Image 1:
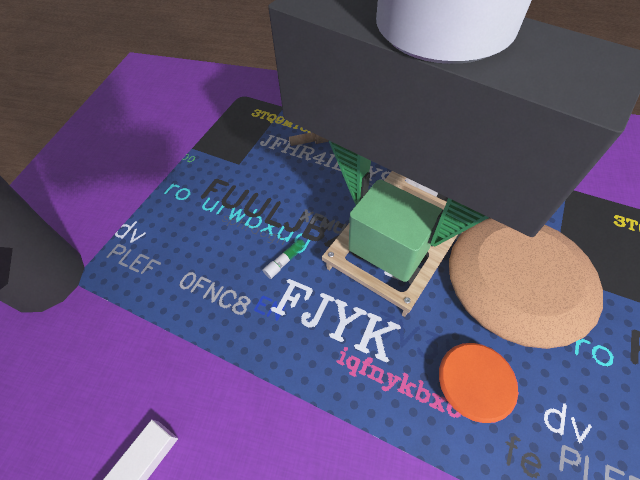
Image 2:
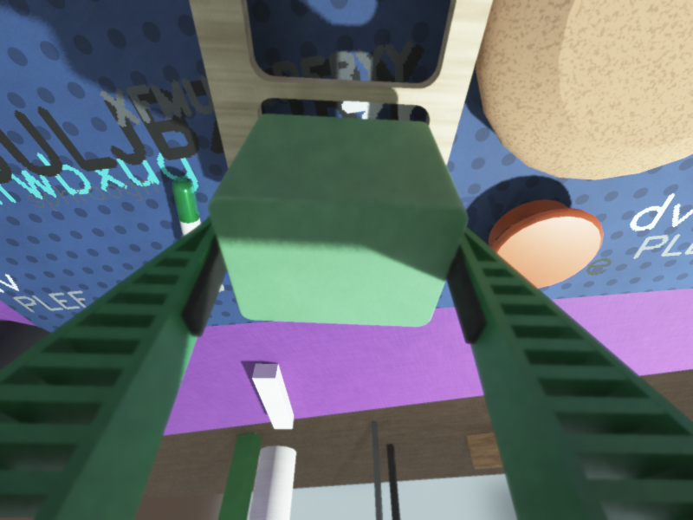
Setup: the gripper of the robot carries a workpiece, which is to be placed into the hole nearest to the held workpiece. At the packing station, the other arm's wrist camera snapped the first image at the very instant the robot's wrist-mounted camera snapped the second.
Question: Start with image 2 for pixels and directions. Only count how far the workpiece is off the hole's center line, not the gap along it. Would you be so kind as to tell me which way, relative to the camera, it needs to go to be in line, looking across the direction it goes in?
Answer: Away from the camera
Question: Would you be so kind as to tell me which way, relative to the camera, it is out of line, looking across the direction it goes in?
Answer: Toward the camera
